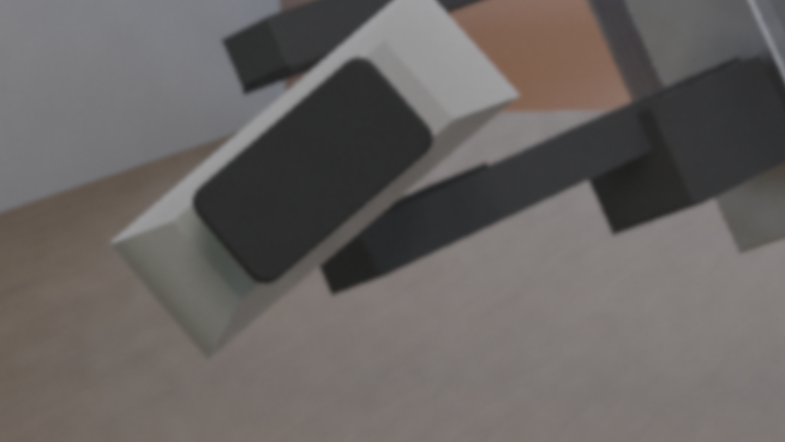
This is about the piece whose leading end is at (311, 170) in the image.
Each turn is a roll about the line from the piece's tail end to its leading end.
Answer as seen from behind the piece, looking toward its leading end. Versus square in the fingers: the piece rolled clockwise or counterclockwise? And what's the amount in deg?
Clockwise, 18°
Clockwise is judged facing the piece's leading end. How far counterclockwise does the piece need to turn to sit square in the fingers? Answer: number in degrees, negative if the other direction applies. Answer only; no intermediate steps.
-18
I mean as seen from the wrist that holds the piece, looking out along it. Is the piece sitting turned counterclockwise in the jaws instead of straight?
No
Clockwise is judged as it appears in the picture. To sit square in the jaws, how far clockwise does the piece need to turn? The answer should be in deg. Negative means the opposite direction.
+18
